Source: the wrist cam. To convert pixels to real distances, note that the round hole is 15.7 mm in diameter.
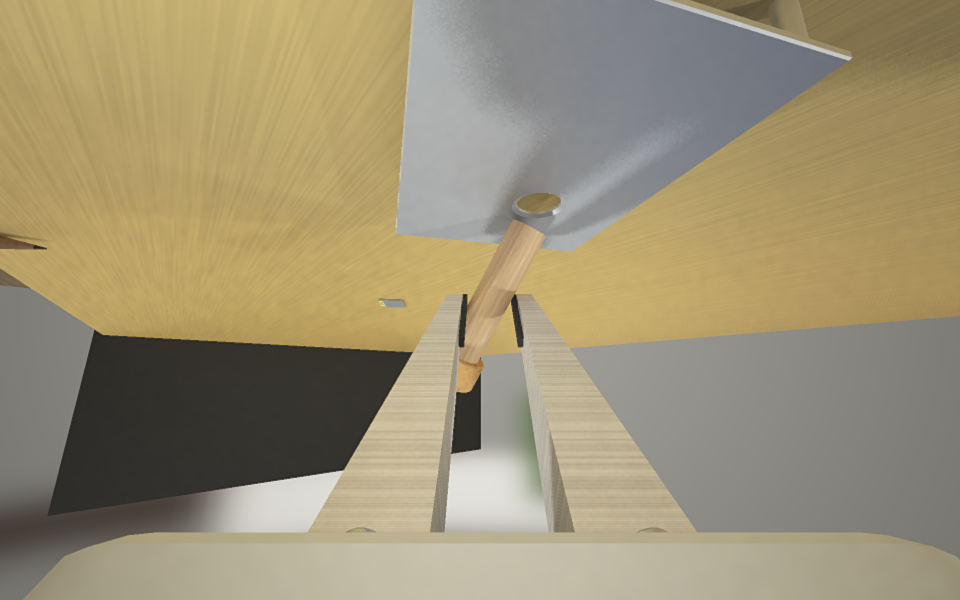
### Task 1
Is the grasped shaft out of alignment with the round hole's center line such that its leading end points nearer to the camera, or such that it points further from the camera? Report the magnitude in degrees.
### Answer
17° nearer
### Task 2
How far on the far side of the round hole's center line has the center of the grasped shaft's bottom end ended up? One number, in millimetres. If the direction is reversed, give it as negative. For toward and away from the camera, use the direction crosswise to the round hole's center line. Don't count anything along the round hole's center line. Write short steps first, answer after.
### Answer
Leading end at [529, 228], round hole at [538, 206]
Gap along the axis ≈ 4.1 mm
Pushed straight in, it lands at [528, 217]
Its miss has a component of 10.9 px further from the camera
Scale that way ≈ 1.24 px/mm
Offset = 10.9 / 1.24 = 8.8 mm
Answer: 8.8
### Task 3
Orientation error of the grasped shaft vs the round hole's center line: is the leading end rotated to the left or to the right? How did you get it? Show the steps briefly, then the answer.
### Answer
Leading end at [529, 228]
50 mm back along its center line: [467, 342]
If it were straight, that would be at [533, 363]
The difference has a component of 68.8 px to the left
At about 2.71 px/mm, that's 68.8 / 2.71 = 25.4 mm
Its rear end leans asin(25.4 / 50) = 31° that way, so its leading end points to the right
Answer: right
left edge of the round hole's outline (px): [516, 207]
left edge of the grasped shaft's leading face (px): [512, 219]
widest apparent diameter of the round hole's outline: 45 px
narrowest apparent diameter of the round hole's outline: 21 px
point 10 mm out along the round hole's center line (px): [539, 232]
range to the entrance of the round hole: 13.2 cm
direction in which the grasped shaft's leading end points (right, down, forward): [0.46, -0.88, -0.13]
